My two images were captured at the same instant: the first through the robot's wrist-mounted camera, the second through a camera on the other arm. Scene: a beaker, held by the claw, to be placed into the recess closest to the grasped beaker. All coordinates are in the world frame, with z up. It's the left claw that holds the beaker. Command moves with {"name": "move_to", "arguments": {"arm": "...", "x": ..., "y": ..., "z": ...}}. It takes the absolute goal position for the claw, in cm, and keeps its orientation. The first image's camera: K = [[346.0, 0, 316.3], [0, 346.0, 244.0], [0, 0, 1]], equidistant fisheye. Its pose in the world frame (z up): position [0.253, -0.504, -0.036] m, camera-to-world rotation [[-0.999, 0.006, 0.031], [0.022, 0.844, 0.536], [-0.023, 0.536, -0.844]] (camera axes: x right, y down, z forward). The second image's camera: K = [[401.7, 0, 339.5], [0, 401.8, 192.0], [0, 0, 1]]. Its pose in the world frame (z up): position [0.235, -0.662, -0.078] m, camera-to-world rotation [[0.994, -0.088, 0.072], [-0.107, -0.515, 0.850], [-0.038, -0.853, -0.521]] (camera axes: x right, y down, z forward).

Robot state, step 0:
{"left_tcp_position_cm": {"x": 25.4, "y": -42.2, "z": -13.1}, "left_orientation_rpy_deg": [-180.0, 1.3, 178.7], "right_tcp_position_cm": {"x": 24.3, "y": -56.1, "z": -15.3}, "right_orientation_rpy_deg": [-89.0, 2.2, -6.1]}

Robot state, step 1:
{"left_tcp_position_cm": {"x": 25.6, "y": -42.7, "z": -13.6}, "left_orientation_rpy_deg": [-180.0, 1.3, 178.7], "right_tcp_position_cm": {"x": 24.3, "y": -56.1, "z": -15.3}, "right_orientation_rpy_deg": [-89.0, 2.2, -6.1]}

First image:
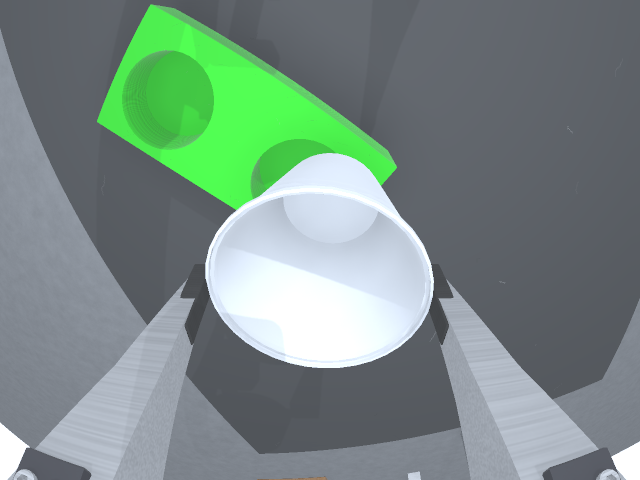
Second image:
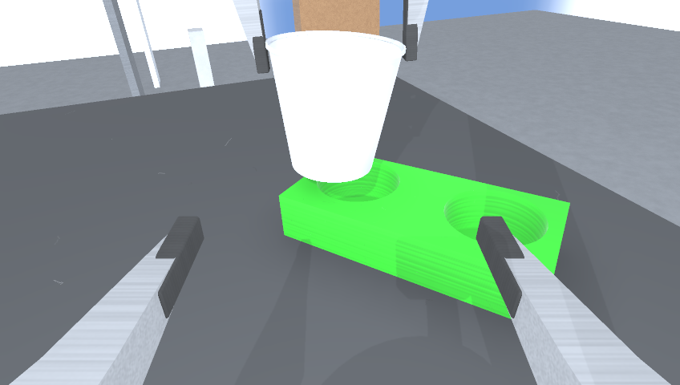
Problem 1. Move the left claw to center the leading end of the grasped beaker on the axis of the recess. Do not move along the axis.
{"name": "move_to", "arguments": {"arm": "left", "x": 27.3, "y": -42.9, "z": -13.6}}
